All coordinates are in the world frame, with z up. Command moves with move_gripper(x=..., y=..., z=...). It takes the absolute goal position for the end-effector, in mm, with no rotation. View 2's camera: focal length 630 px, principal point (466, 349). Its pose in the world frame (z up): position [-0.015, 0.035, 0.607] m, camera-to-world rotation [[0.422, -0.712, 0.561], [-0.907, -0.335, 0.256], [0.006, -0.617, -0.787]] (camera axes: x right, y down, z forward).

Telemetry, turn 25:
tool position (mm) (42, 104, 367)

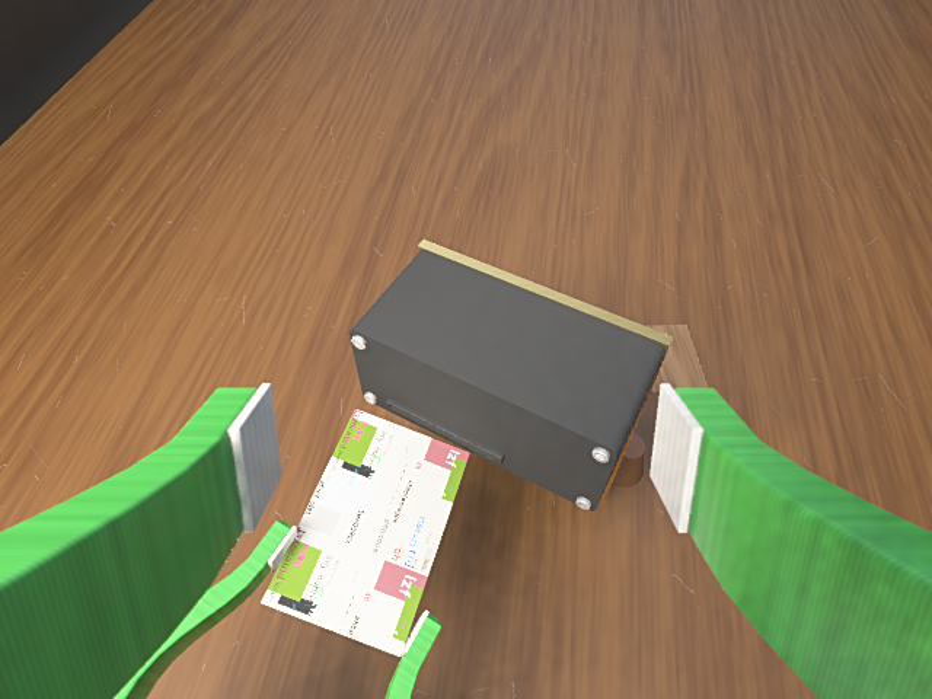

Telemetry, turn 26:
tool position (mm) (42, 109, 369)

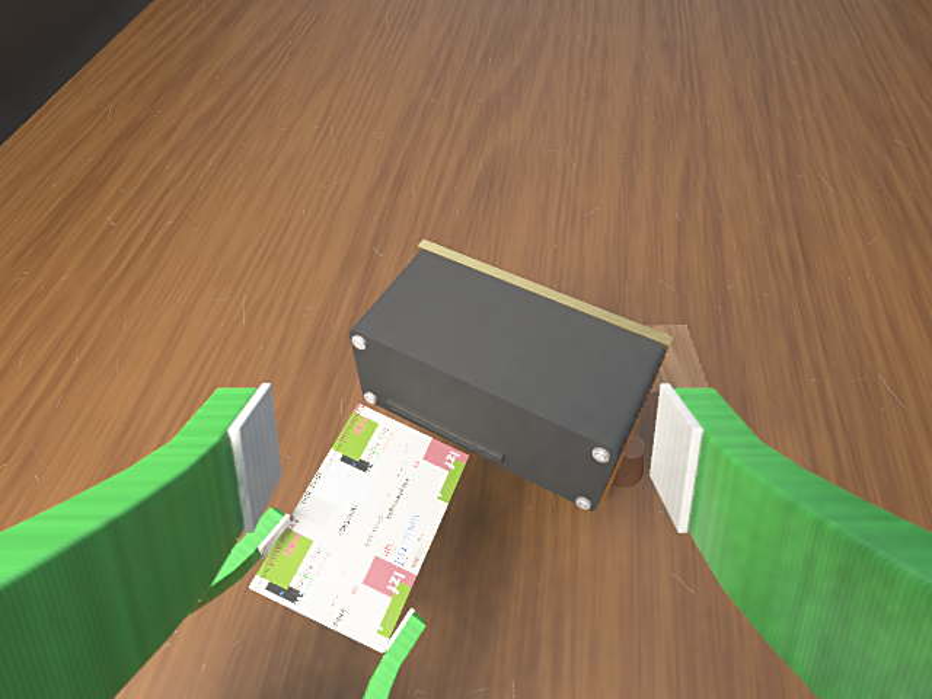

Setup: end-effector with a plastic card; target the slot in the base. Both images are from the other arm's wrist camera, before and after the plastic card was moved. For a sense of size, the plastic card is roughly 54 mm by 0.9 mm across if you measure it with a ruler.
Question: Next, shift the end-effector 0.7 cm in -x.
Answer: move_gripper(x=35, y=109, z=369)

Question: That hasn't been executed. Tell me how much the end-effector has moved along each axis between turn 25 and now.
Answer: (0, 5, 2)
